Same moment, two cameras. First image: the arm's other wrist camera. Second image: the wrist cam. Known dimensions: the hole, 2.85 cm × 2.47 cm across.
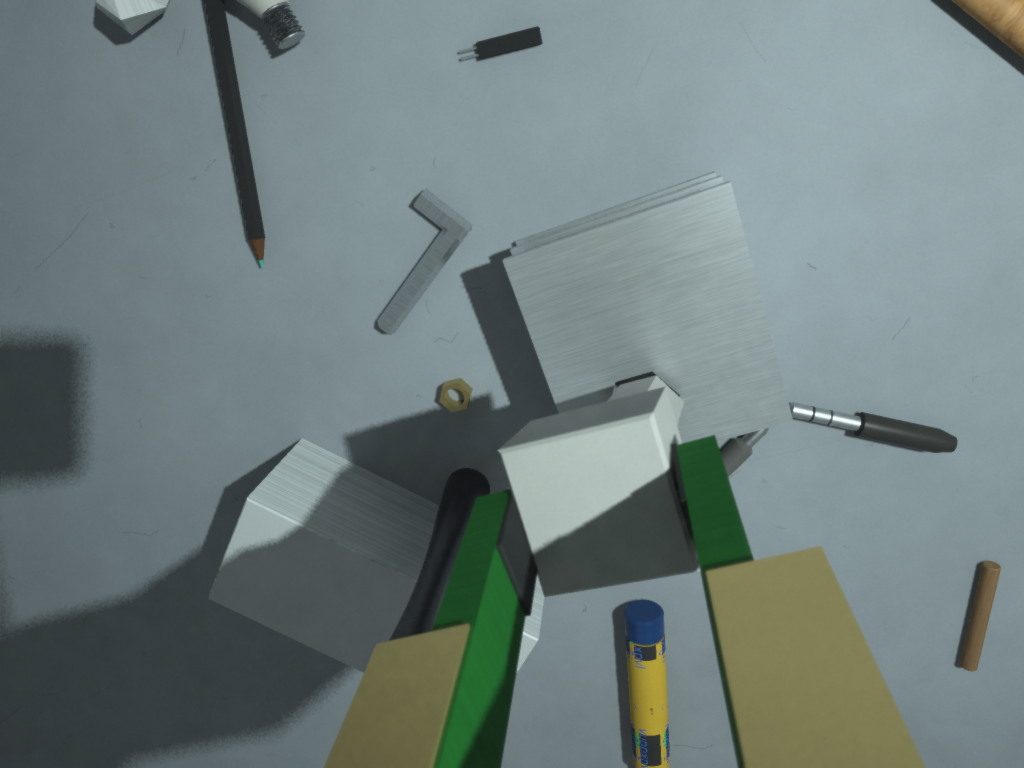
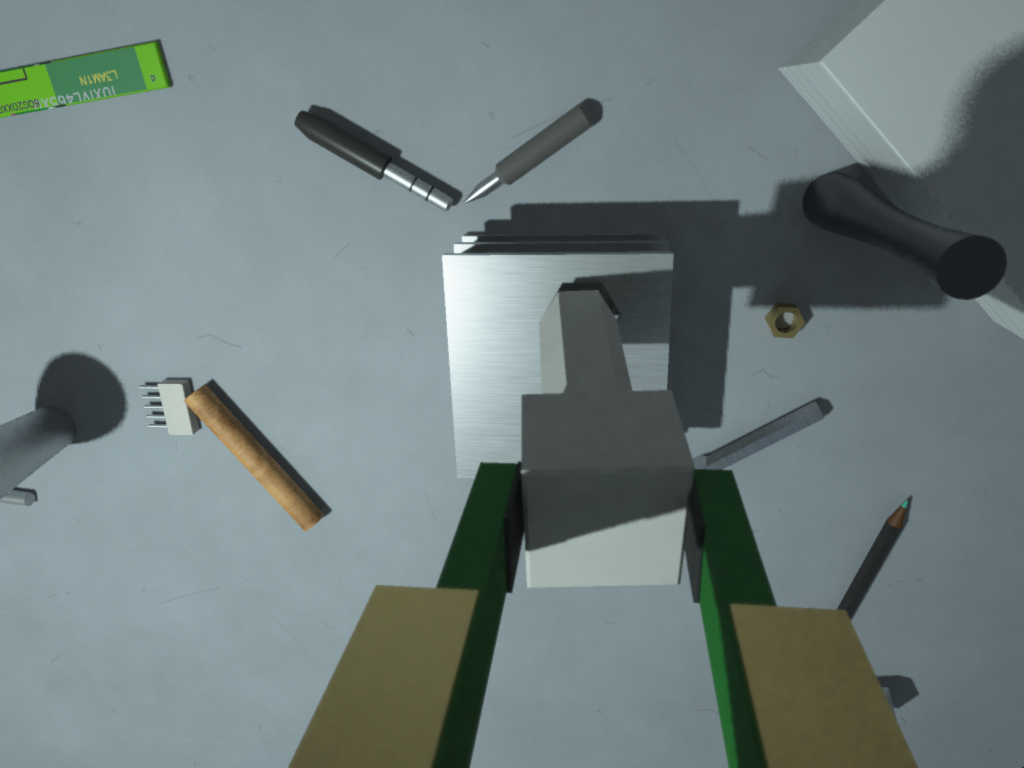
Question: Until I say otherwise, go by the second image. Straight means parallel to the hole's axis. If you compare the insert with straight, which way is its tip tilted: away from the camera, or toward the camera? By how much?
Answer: Toward the camera, 11 degrees
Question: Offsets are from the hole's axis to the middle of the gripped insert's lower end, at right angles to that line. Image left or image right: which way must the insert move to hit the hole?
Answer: Image right
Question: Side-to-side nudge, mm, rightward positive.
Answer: 1.3 mm
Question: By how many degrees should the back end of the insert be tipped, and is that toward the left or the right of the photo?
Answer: 7°, toward the left.
